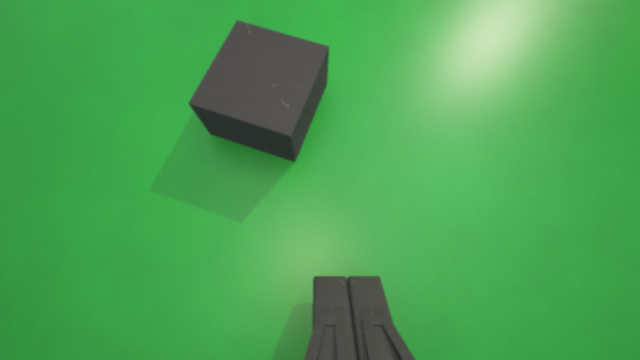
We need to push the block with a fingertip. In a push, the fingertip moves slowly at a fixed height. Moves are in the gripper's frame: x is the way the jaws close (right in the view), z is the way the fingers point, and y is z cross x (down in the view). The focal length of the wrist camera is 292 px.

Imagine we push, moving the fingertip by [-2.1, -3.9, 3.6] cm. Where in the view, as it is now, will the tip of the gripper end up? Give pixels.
[286, 135]

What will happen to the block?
It slides along with almost no turn.
